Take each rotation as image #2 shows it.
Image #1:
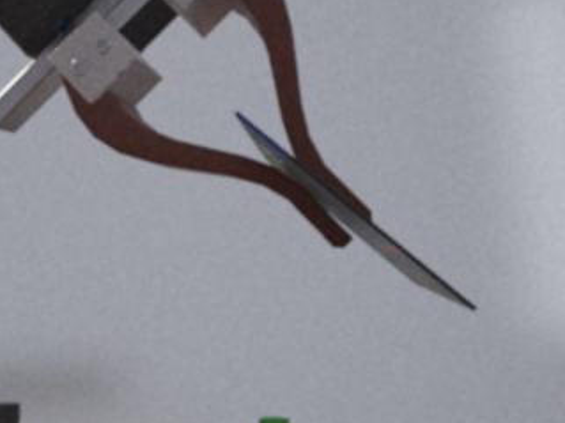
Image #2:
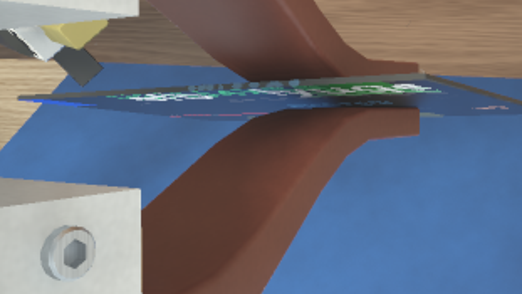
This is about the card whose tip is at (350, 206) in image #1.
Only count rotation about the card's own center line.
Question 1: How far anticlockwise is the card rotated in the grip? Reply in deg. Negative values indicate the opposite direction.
-6
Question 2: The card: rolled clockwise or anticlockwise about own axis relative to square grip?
Clockwise
